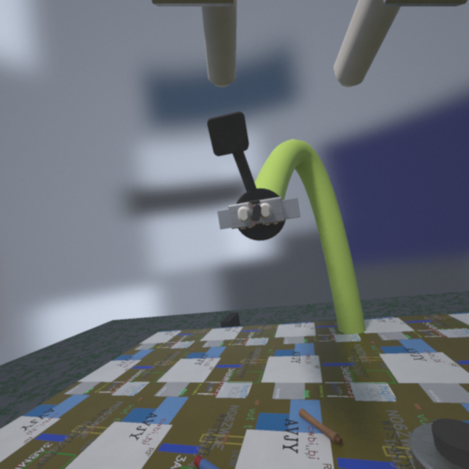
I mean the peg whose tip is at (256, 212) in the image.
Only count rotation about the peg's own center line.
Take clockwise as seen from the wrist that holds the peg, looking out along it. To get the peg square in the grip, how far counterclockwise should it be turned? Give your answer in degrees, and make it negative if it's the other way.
-16
